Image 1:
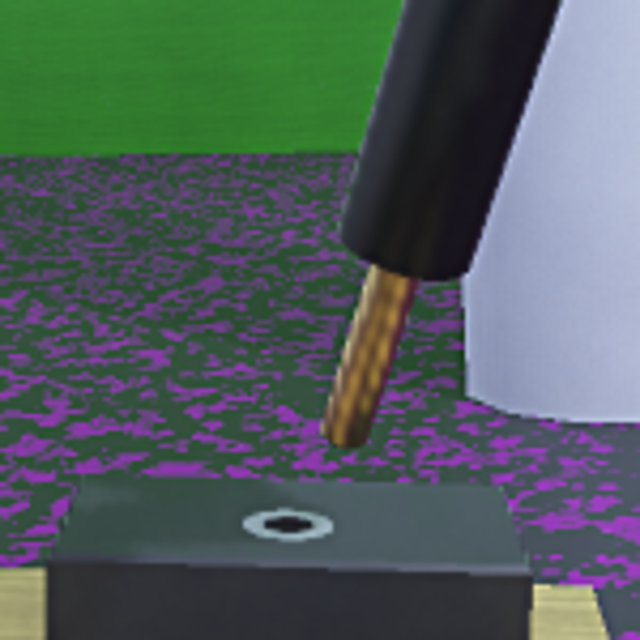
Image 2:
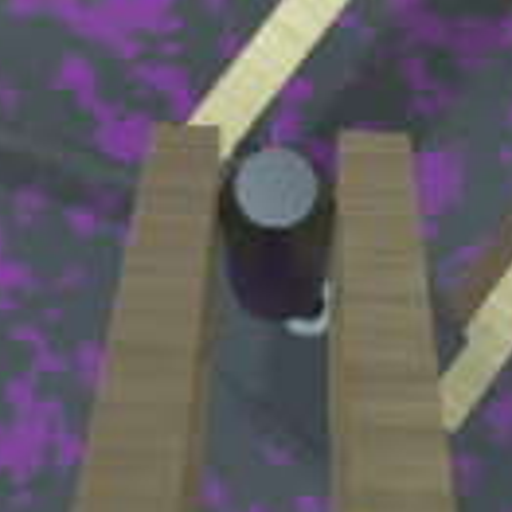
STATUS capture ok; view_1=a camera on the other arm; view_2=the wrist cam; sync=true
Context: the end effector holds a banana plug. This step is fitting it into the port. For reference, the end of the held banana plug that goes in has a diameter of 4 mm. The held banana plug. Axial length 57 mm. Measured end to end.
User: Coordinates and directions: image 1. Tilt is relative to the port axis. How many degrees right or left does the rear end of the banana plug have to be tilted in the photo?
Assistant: 13° left.
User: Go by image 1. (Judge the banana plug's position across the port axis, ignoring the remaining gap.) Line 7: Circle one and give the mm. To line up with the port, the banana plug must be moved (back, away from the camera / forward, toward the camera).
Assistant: Forward, toward the camera, 0.7 mm
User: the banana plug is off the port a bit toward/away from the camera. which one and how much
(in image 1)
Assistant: away, 0.7 mm
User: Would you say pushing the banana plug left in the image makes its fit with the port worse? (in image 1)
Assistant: No
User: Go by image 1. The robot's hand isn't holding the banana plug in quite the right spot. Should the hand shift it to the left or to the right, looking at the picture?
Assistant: It should shift it to the left.
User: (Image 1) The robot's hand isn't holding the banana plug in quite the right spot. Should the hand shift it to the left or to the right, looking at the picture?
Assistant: It should shift it to the left.
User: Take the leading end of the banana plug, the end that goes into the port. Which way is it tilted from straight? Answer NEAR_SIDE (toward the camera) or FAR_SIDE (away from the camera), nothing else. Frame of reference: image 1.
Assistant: FAR_SIDE
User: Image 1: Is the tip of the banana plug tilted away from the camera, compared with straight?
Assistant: Yes
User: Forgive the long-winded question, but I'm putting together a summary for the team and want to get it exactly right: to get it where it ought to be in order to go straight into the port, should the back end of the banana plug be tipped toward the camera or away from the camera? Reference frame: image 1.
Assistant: Away
